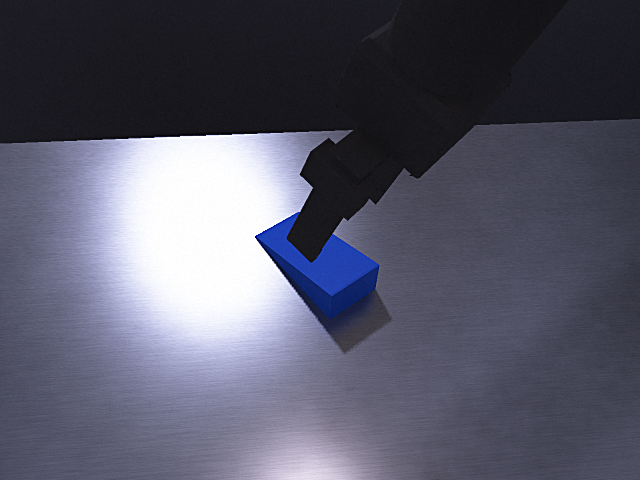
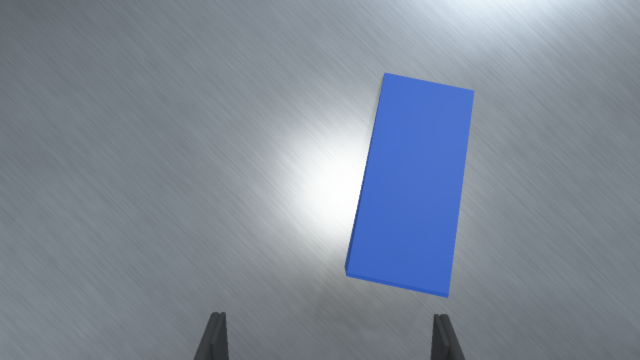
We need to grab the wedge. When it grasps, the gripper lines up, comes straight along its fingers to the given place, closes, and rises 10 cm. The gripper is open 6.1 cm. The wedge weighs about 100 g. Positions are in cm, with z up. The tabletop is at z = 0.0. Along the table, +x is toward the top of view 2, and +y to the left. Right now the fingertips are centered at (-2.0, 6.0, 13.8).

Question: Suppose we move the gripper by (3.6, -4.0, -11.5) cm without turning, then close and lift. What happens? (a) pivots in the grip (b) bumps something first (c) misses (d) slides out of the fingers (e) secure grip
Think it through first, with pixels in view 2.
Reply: Open fingertips: (348, 211) and (464, 212)
Their height above the table: 2.2 cm
Way in: clear.
The fingers overlap it by 1.2 cm from their tips.
Width at the pads: 5.5 cm
Once gripped, the pads press on it about 15° from head-on.
Weight: about 100 g
Center of mass: (406, 206)
The pads can hold that.
Answer: e

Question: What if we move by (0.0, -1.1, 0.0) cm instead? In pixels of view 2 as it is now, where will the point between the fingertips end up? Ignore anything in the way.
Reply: (366, 345)
